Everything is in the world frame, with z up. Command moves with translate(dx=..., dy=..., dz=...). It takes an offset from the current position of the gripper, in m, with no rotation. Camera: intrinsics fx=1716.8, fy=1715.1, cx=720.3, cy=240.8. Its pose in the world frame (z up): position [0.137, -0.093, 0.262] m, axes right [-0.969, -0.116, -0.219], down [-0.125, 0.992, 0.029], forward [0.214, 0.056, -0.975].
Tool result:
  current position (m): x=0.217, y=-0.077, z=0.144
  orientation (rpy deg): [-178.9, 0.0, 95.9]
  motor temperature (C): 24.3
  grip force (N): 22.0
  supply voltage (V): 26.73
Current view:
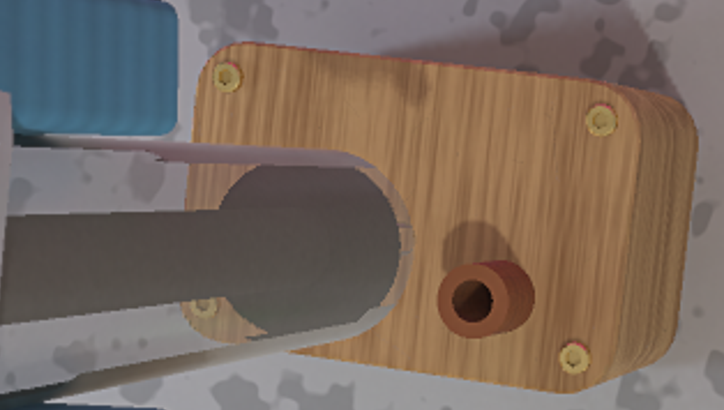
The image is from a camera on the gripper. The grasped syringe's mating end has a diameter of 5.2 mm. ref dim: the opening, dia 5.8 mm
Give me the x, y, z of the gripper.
x=0.217, y=-0.077, z=0.144
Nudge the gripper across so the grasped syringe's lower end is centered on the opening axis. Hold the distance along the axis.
translate(dx=0.000, dy=0.009, dz=0.000)
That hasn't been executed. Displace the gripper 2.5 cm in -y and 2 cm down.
translate(dx=0.000, dy=-0.025, dz=-0.020)
